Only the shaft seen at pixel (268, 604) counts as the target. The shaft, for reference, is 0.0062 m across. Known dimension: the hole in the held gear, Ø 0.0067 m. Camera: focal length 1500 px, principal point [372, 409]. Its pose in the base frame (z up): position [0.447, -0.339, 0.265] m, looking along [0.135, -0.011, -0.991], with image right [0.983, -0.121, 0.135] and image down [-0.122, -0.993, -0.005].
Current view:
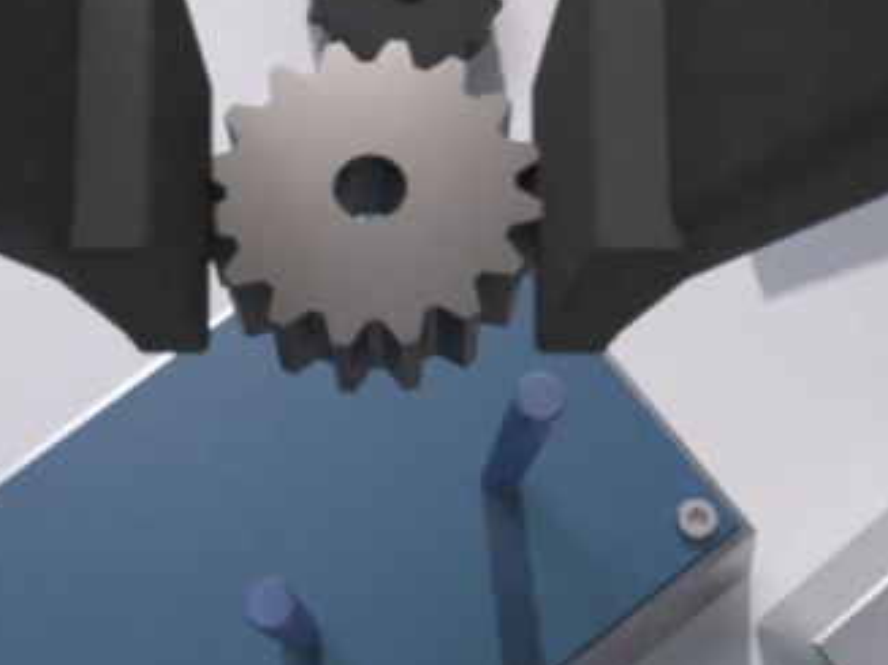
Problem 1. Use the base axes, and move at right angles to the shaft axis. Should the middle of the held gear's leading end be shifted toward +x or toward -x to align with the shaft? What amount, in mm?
-x, 17 mm

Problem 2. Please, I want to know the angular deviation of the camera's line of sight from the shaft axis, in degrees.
6°

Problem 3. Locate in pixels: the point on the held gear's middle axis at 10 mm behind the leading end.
[371, 196]

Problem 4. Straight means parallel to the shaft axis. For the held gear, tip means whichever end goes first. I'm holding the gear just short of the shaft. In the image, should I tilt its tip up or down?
Up

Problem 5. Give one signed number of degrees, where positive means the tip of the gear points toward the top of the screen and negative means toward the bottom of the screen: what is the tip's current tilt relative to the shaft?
-9

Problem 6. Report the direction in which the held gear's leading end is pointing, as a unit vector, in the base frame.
[0.12, -0.35, -0.93]

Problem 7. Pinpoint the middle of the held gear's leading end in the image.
[374, 245]

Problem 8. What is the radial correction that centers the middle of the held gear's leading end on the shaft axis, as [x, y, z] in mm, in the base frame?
[-16.6, -30.1, 4.4]

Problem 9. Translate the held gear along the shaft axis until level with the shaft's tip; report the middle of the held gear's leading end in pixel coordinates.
[376, 322]

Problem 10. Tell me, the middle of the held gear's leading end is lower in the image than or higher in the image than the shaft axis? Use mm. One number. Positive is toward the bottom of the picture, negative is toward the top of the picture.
-32

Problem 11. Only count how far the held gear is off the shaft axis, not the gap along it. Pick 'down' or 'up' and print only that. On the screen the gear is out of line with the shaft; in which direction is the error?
up

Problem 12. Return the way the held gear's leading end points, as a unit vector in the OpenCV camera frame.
[0.03, 0.34, 0.94]

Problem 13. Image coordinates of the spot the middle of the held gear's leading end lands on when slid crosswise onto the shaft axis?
[244, 582]

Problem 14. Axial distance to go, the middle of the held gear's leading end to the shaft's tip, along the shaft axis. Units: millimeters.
Can't tell exactly from nearly end-on: about 16 to 34 mm. A look from the side would settle it.
